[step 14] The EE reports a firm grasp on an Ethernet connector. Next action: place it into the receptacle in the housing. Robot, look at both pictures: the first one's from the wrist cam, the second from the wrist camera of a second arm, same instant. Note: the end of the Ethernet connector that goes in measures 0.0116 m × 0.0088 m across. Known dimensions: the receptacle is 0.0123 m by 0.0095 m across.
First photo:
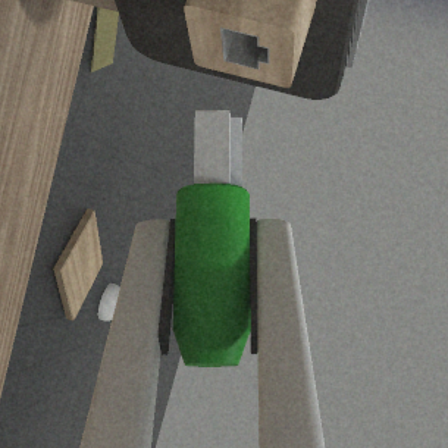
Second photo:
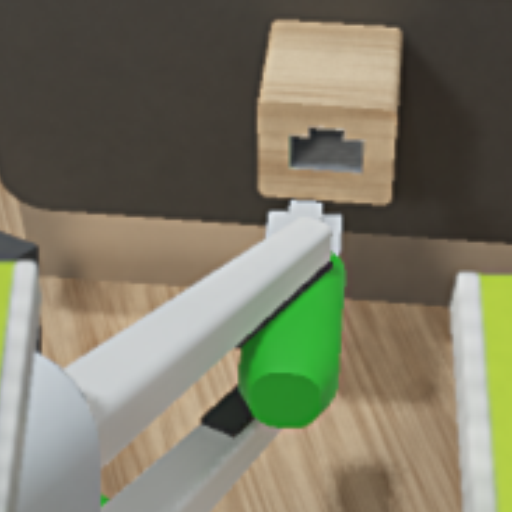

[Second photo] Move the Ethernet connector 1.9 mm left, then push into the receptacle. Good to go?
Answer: No. That move goes the wrong way. Swing the Ethernet connector's rear end 17° to the far side, pivoting on its tip. Move the Ethernet connector 1.9 mm right. Then guide it straight in.
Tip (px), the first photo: [214, 121]
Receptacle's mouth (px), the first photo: [240, 49]
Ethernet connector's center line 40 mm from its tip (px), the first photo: [212, 327]
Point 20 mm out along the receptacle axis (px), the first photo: [212, 133]
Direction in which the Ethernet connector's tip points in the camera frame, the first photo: [-0.01, -0.95, 0.31]
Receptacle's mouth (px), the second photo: [325, 154]
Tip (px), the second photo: [304, 230]
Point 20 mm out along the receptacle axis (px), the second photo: [315, 239]
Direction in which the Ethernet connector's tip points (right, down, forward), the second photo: [0.06, -0.48, 0.88]
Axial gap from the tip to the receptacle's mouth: 18.2 mm
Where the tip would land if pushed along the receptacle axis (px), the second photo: [314, 153]
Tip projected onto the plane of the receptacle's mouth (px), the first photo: [240, 44]
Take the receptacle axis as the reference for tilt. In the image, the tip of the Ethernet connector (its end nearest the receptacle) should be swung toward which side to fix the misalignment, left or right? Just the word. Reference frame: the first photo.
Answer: right
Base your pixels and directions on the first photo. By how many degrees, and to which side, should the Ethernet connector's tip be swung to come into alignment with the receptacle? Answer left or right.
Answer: 17 degrees, right
